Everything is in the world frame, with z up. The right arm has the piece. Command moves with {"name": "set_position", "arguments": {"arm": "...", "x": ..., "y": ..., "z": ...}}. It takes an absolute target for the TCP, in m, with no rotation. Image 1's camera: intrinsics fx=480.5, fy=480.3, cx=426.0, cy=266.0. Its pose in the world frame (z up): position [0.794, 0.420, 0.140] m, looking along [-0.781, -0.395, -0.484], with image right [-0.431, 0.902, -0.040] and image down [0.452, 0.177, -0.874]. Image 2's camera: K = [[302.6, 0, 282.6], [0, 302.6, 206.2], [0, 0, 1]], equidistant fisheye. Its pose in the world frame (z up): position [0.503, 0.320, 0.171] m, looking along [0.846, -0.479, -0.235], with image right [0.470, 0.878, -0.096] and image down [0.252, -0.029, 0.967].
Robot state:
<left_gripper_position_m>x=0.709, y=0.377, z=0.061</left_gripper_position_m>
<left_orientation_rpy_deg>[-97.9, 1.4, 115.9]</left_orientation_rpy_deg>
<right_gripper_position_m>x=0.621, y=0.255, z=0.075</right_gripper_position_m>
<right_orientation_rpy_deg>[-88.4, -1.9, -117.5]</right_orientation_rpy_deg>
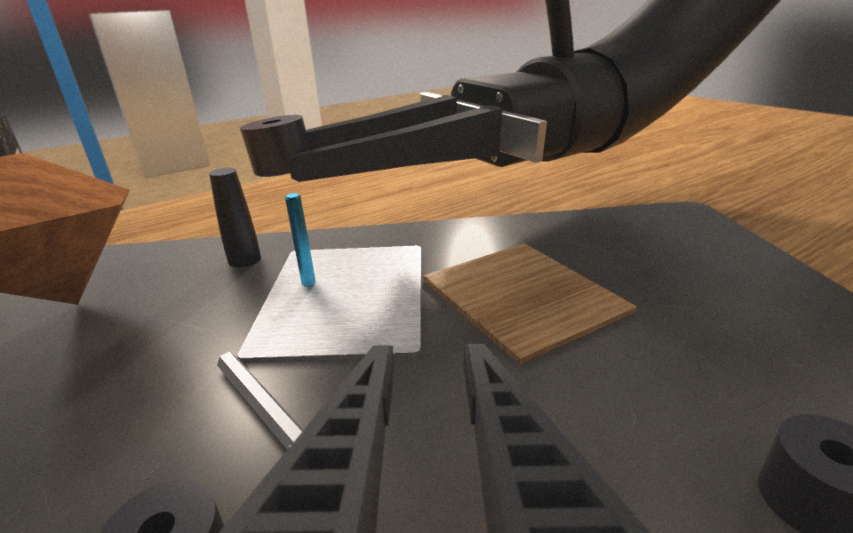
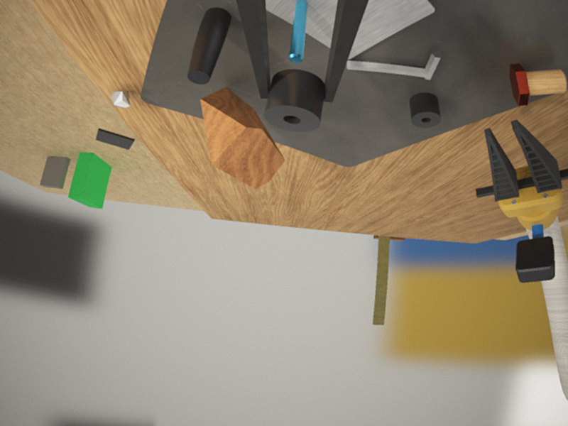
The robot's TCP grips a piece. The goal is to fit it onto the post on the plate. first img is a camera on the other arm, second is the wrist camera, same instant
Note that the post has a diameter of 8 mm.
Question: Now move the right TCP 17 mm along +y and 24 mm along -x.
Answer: {"name": "set_position", "arguments": {"arm": "right", "x": 0.597, "y": 0.272, "z": 0.075}}
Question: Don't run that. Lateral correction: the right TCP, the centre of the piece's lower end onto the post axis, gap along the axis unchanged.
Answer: {"name": "set_position", "arguments": {"arm": "right", "x": 0.618, "y": 0.254, "z": 0.075}}
